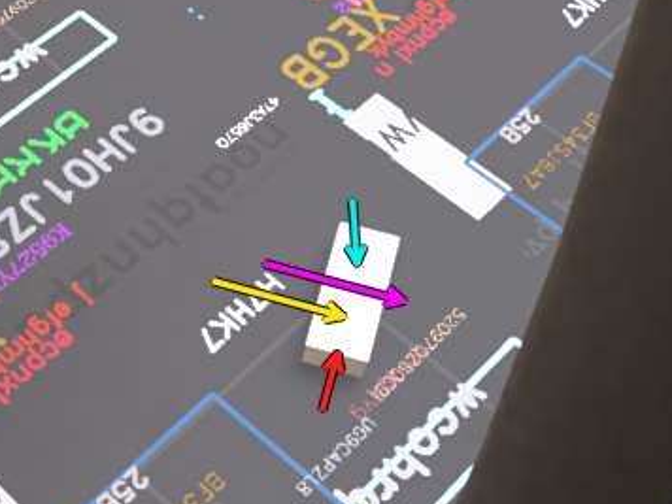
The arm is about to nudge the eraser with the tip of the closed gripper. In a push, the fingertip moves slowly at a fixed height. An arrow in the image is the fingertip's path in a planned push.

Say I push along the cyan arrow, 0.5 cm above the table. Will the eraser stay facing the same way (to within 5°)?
Yes
